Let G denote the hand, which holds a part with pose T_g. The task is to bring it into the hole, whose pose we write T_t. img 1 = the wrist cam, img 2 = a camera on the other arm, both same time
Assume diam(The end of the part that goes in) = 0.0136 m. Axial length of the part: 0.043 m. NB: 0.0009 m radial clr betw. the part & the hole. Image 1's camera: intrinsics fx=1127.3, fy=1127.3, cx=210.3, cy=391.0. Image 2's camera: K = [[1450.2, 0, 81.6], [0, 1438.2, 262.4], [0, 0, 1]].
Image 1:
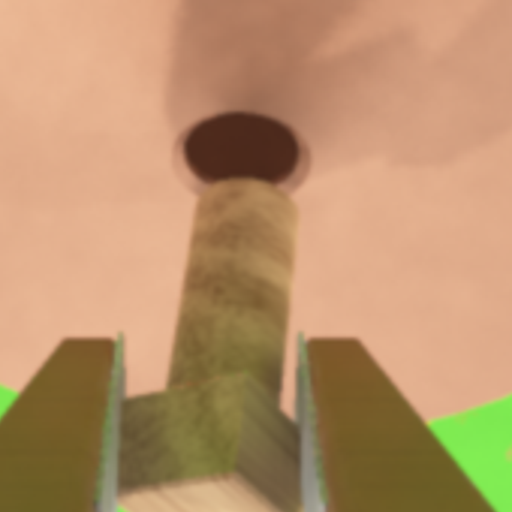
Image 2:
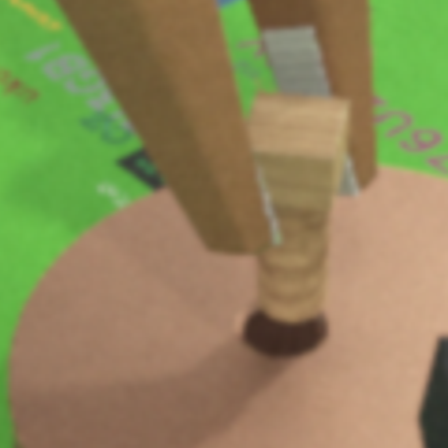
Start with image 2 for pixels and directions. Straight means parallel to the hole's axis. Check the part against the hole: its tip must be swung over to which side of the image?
Left
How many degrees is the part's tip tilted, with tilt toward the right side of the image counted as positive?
2°
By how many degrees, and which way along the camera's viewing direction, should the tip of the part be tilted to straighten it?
3° toward the camera
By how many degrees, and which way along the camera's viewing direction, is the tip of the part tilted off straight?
3° away from the camera
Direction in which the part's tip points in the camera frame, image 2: [0.09, 0.72, 0.68]
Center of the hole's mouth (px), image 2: (281, 326)
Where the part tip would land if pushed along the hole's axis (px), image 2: (289, 325)
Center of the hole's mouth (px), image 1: (241, 161)
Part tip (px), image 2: (291, 296)
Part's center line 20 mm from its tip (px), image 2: (292, 219)
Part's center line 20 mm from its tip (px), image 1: (229, 344)
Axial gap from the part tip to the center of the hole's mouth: 7.9 mm
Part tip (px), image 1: (247, 214)
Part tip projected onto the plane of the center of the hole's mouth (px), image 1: (249, 168)
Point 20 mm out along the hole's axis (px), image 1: (234, 286)
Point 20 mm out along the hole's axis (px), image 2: (286, 248)
